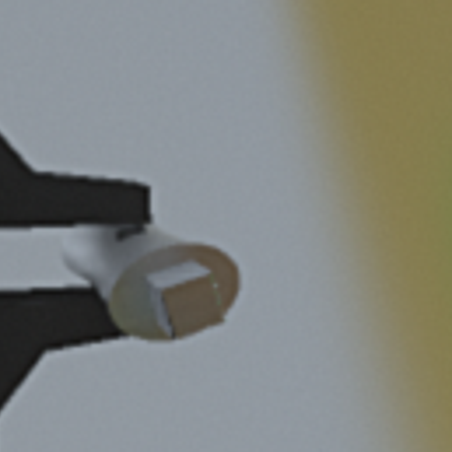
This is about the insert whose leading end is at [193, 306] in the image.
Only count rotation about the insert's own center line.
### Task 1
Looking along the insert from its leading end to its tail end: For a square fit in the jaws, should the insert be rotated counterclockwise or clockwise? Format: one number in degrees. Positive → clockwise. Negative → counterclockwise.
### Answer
+16
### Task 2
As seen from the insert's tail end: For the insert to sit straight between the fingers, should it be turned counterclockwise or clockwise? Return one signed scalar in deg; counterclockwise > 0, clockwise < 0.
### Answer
+16
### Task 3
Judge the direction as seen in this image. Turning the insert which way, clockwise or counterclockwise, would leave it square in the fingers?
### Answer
Clockwise
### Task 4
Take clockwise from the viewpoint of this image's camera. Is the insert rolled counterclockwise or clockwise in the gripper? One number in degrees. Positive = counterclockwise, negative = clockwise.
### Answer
+16
